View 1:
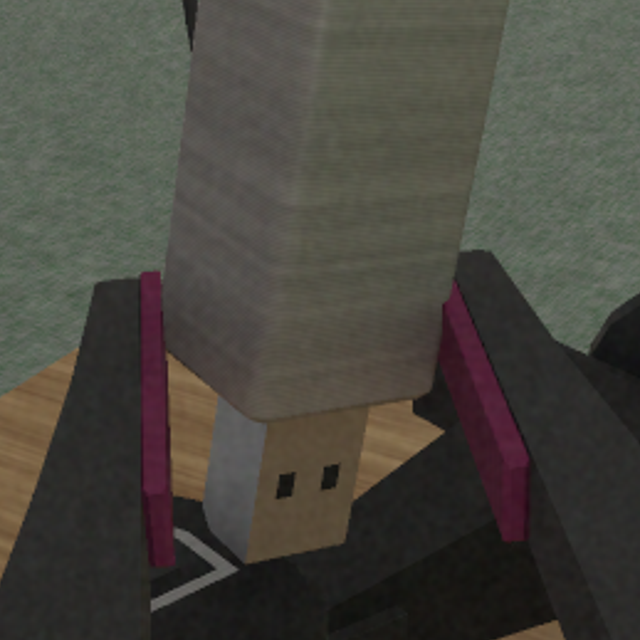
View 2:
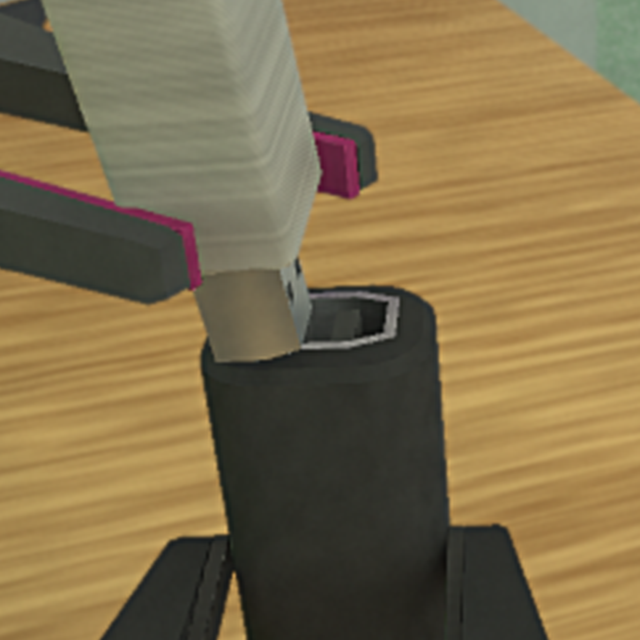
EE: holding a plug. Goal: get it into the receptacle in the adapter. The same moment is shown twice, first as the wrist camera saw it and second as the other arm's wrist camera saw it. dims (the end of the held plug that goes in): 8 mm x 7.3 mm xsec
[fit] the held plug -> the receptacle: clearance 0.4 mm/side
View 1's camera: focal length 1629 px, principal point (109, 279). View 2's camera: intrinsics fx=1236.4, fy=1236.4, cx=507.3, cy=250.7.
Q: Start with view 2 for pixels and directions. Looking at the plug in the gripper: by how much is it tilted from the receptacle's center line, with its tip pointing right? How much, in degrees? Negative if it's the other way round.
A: 6
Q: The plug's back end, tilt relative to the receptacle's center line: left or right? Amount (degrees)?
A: left, 6 deg
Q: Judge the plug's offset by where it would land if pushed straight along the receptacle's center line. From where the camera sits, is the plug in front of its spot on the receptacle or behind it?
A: in front
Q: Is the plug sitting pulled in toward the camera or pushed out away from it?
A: Pulled in toward the camera, 6 mm.
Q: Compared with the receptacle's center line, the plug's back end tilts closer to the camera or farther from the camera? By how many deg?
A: closer, 10 deg
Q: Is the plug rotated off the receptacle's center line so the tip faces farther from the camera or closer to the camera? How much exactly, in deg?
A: farther, 10 deg
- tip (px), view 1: (264, 528)
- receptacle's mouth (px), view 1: (132, 567)
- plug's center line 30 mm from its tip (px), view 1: (334, 103)
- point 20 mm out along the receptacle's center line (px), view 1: (104, 309)
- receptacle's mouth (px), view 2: (344, 319)
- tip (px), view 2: (267, 331)
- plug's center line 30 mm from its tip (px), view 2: (178, 28)
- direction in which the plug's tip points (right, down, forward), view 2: [0.10, 0.79, 0.60]
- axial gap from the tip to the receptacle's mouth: 3 mm
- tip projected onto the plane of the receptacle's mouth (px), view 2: (271, 361)
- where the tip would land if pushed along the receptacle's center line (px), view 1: (267, 565)
